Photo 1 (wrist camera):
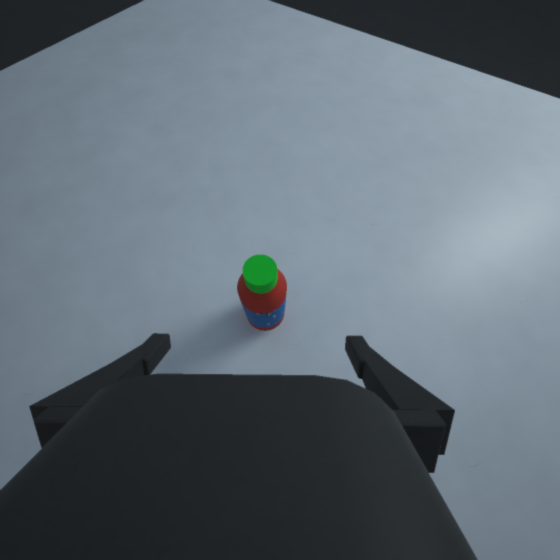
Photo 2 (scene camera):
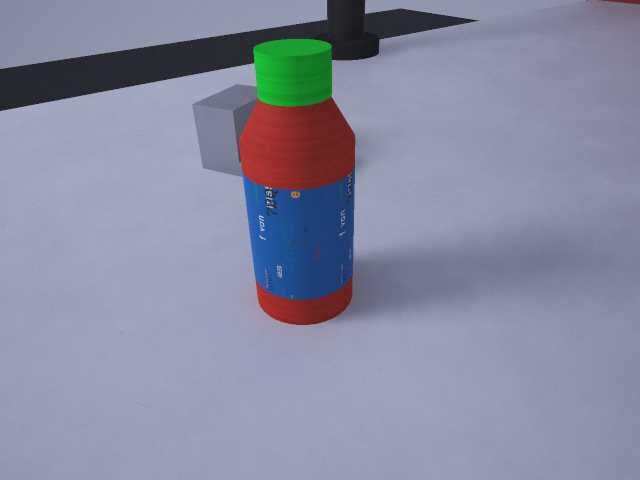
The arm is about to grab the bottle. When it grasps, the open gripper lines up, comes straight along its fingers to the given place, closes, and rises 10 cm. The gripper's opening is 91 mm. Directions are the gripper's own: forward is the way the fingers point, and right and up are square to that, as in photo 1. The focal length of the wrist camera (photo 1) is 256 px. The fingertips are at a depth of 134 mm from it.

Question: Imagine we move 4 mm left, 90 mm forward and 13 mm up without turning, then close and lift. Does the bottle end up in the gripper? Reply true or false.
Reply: true

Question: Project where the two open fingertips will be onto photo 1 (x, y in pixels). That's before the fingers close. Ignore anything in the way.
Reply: [207, 274] and [315, 275]
